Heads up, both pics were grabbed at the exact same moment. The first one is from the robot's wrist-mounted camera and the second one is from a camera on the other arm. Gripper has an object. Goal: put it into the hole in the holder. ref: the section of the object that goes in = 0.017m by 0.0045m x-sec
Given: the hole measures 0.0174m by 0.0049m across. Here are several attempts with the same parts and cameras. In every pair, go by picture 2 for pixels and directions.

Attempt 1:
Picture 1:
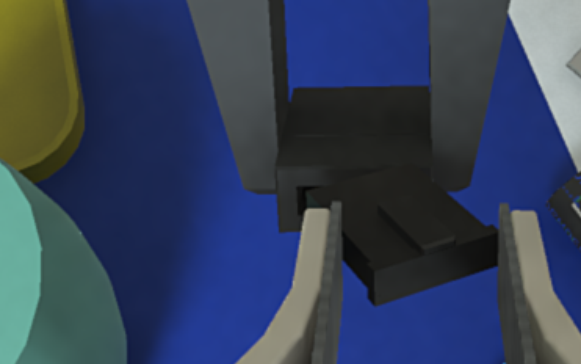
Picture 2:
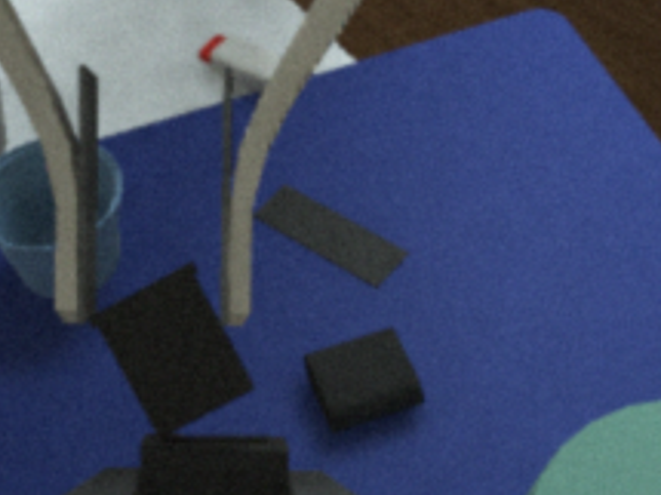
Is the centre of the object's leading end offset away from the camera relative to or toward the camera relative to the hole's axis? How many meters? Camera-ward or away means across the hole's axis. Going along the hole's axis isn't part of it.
0.005 m toward

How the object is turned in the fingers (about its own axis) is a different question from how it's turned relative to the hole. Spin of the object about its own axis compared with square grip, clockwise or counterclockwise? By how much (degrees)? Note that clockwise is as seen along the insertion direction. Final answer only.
0.1° counterclockwise

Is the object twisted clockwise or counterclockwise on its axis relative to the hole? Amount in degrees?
1.3° clockwise

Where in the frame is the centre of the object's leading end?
(207, 412)

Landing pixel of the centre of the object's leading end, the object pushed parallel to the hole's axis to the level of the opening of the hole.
(207, 445)

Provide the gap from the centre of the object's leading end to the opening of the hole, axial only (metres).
0.005

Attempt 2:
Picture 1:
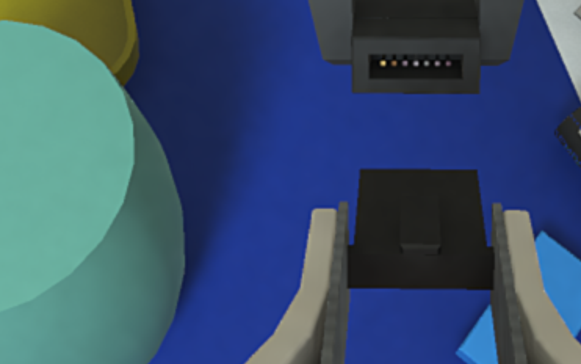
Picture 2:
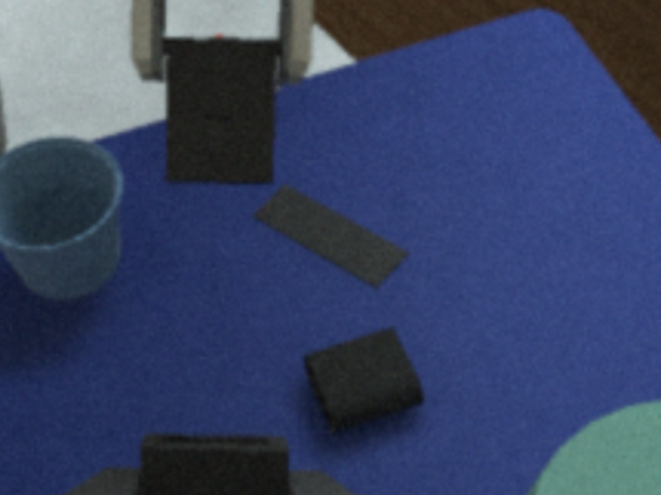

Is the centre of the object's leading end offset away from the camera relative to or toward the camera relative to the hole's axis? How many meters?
0.000 m

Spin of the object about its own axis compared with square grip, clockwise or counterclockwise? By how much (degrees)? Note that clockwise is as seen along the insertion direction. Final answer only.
0.0°

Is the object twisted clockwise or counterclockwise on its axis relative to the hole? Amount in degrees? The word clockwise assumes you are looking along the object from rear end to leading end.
0.0°

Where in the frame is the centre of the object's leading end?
(219, 183)

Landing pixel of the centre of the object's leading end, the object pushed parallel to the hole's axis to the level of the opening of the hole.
(214, 440)

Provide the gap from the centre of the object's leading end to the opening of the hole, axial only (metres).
0.041

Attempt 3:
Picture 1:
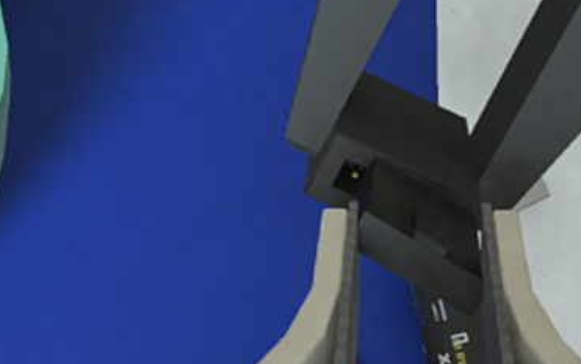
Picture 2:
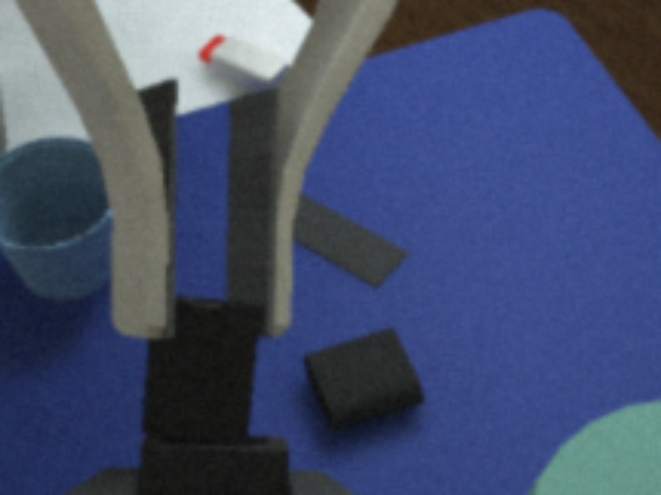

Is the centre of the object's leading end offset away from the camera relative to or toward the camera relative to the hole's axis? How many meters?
0.002 m toward

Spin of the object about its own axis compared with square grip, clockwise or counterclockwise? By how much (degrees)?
31.1° clockwise

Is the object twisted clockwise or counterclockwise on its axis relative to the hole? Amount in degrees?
4.3° clockwise

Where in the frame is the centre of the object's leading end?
(195, 436)

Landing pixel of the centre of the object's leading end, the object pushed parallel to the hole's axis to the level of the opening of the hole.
(194, 442)

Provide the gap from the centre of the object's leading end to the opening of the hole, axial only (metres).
0.001
